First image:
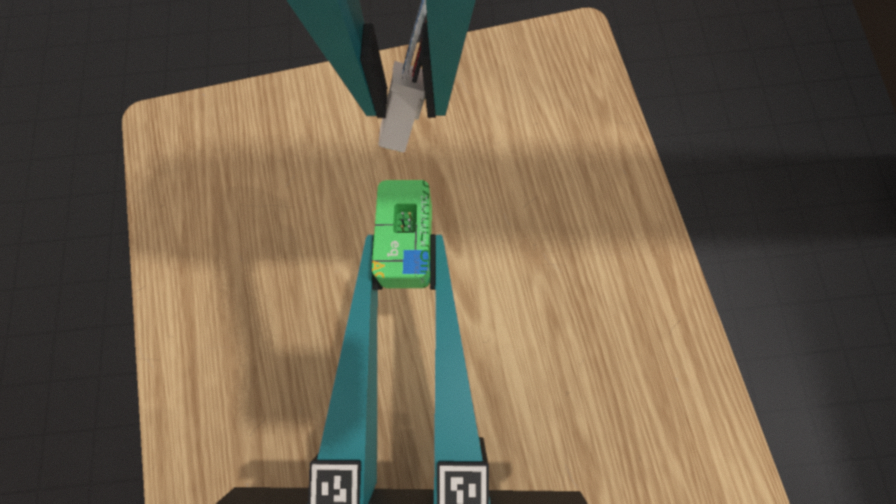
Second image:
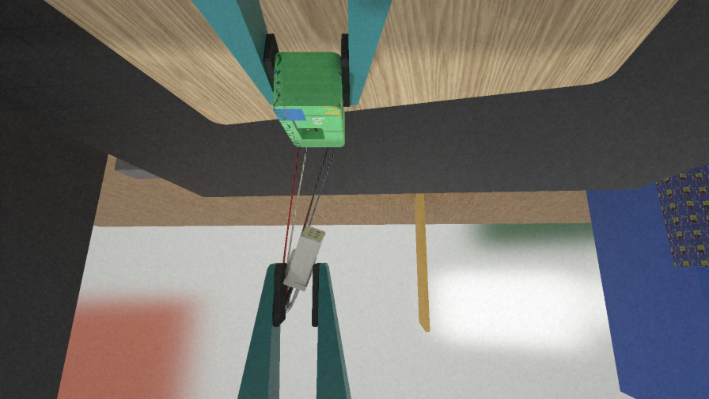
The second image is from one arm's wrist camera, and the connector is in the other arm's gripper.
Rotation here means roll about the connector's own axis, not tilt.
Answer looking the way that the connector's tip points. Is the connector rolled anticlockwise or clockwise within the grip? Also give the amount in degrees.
anticlockwise, 4°

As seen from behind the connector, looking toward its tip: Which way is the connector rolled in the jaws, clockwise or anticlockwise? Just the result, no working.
anticlockwise

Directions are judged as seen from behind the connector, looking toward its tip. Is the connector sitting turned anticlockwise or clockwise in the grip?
anticlockwise
